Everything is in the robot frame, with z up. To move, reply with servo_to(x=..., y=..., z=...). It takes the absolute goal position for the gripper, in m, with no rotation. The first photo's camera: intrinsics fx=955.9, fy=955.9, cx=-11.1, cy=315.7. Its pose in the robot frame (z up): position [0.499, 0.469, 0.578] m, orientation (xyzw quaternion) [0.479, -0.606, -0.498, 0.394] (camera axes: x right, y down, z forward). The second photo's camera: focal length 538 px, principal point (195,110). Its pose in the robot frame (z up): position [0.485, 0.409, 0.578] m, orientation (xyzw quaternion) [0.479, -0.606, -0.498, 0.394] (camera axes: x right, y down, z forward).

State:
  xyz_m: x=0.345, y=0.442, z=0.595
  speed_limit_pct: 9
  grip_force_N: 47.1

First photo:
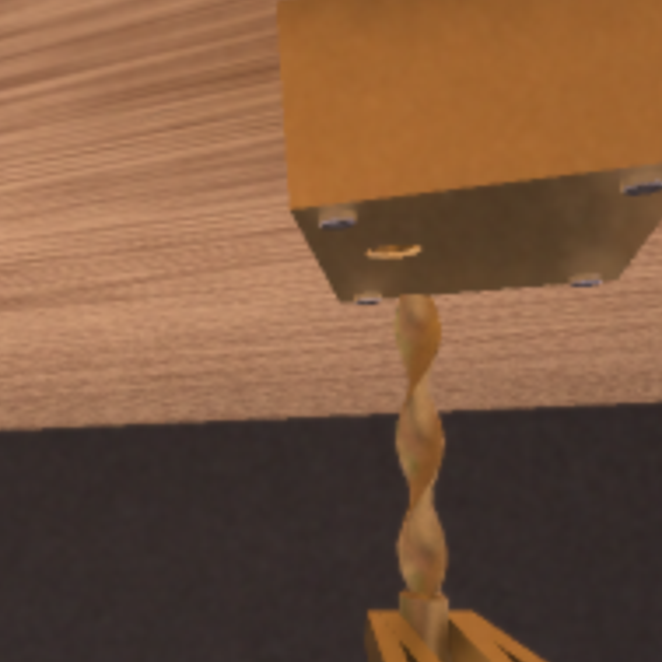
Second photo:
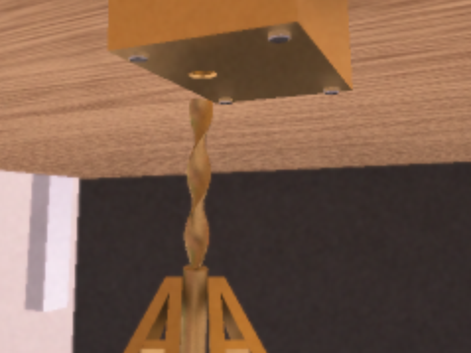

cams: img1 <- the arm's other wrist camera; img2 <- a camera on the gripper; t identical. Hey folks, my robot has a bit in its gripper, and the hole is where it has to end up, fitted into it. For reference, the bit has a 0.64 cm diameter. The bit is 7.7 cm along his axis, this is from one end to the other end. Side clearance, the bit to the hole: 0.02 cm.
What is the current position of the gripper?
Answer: x=0.345, y=0.442, z=0.595
